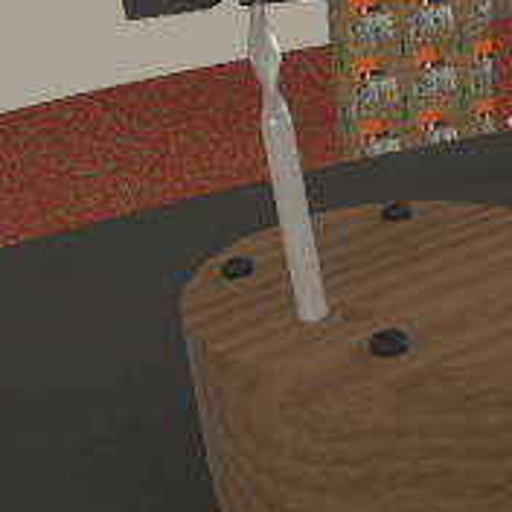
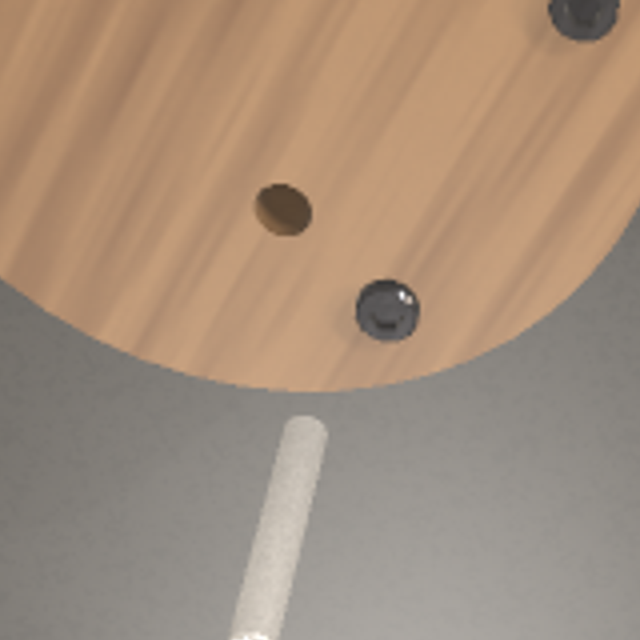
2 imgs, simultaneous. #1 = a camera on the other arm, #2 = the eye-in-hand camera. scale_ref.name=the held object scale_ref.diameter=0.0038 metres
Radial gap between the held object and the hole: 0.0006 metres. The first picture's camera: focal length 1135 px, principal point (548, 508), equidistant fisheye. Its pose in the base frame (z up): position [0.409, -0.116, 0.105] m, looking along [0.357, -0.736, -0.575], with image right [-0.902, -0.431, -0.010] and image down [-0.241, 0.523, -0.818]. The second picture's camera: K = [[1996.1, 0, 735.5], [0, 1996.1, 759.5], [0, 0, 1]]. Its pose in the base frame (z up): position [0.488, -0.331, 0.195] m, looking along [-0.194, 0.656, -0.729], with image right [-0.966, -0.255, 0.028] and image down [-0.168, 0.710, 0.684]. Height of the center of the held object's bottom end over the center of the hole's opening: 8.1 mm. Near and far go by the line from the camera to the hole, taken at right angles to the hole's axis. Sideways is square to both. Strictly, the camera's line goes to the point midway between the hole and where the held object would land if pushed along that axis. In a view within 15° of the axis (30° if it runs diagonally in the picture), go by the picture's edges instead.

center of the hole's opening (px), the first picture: (357, 315)
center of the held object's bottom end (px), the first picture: (314, 316)
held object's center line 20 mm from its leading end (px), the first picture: (286, 178)
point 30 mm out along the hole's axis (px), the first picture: (340, 121)
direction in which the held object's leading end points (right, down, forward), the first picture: [0.07, 0.77, 0.63]
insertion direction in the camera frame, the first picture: [0.01, 0.82, 0.58]
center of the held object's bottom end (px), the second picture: (306, 429)
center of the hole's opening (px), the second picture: (283, 210)
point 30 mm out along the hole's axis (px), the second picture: (228, 400)
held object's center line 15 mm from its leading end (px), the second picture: (278, 540)
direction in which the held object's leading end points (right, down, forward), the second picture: [0.02, -0.74, 0.67]
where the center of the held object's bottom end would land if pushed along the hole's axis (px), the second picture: (317, 380)
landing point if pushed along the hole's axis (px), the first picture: (320, 370)
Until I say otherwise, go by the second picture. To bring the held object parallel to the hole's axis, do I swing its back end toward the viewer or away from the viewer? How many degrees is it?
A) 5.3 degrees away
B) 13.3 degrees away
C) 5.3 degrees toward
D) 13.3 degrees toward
C
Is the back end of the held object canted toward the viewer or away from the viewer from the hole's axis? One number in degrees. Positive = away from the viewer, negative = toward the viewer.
5.3
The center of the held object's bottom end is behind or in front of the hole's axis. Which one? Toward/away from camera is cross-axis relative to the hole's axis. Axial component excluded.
behind
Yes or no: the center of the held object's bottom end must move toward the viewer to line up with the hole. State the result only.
yes
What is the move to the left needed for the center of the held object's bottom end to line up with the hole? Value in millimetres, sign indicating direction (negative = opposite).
6.6
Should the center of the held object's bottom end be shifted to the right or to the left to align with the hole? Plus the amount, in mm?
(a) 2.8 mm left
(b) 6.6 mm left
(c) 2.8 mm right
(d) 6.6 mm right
b
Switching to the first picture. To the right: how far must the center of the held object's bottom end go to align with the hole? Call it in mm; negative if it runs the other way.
6.1
